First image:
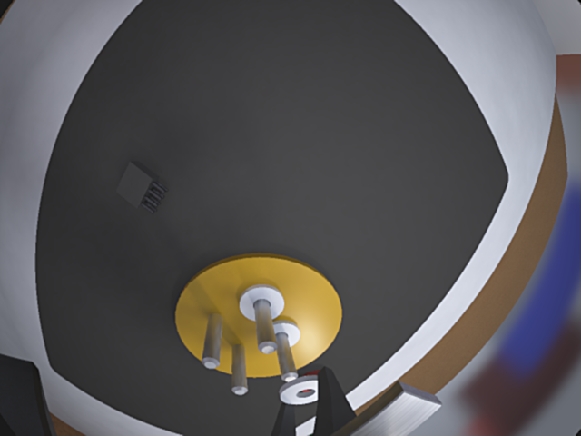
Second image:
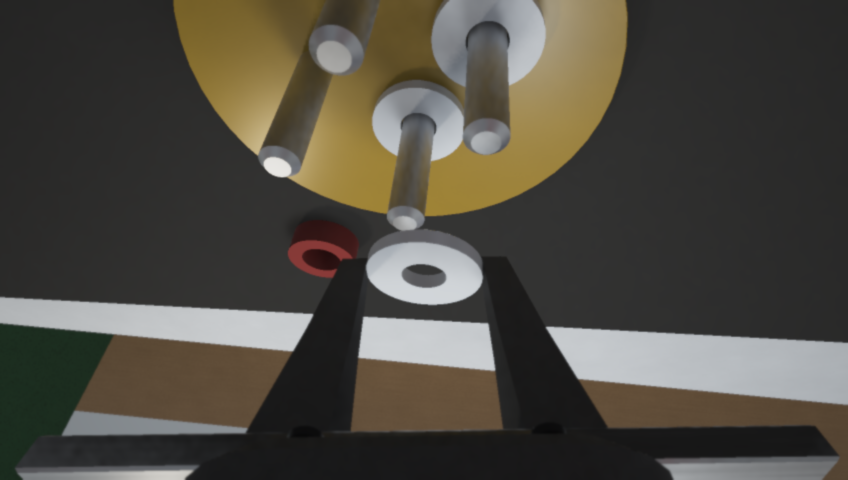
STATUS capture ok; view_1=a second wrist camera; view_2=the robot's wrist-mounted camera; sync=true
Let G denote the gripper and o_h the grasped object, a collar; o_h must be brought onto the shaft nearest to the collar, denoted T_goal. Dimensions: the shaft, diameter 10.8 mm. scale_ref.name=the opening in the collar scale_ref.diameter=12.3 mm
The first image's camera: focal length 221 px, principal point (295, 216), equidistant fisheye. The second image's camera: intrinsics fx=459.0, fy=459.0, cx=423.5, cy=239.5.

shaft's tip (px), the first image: (290, 379)
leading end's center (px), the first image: (304, 388)
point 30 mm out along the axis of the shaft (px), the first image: (300, 417)
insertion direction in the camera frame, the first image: [-0.20, -0.27, 0.94]
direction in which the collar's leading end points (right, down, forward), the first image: [-0.20, -0.27, 0.94]
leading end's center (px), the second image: (425, 263)
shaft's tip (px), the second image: (404, 223)
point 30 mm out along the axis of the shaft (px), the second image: (391, 319)
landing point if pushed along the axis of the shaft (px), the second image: (428, 232)
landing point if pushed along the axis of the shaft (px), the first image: (300, 375)
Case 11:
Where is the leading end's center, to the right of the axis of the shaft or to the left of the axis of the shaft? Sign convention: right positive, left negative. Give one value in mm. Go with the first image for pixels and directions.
7.1
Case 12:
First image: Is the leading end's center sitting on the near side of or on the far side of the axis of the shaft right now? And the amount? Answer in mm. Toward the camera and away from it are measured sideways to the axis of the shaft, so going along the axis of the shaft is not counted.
near side, 2.4 mm
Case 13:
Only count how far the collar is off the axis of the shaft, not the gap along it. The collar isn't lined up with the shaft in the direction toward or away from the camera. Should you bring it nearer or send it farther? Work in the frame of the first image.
Farther
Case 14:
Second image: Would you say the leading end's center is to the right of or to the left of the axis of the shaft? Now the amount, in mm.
right, 7.0 mm
